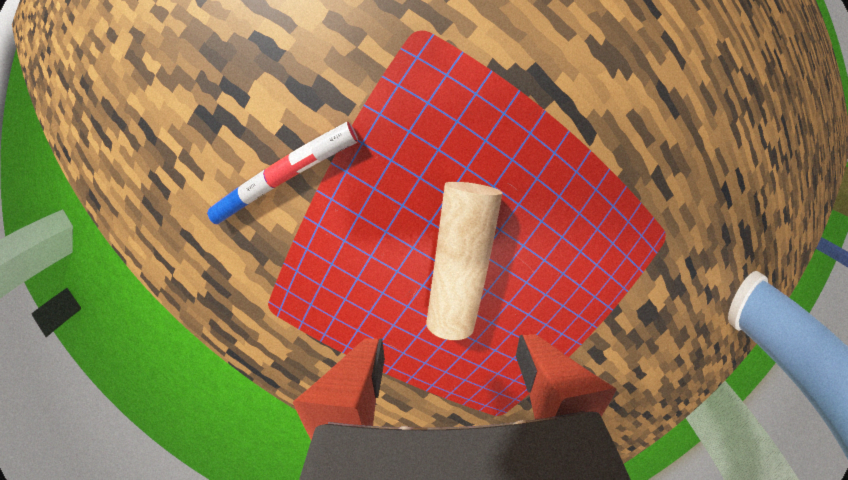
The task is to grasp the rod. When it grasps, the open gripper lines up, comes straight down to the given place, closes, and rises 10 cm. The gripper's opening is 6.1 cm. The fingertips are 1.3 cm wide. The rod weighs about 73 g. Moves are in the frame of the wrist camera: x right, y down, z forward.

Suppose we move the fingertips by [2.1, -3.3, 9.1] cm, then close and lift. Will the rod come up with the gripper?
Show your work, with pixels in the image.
Open fingertips: [427, 262] and [509, 261]
Their height above the table: 1.0 cm
Way in: clear.
The fingers overlap it by 2.7 cm from their tips.
Width at the pads: 3.9 cm
Once gripped, the pads press on it about 5° from head-on.
Weight: about 73 g
Center of mass: [461, 263], 0.3 cm horizontally from the middle of where it's gripped
The pads can hold that.
Answer: Yes.

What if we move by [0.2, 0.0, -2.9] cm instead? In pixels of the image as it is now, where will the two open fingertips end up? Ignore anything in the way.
[379, 378] and [545, 371]

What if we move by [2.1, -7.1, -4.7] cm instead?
[433, 160] and [622, 169]

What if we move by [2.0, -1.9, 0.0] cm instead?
[428, 308] and [559, 303]

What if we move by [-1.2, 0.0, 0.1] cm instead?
[358, 347] and [492, 346]

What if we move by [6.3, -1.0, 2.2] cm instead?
[508, 315] and [605, 306]

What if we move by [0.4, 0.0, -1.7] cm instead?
[389, 364] and [539, 358]

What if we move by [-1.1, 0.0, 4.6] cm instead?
[376, 321] and [477, 320]

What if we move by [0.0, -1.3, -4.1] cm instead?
[365, 355] and [556, 348]
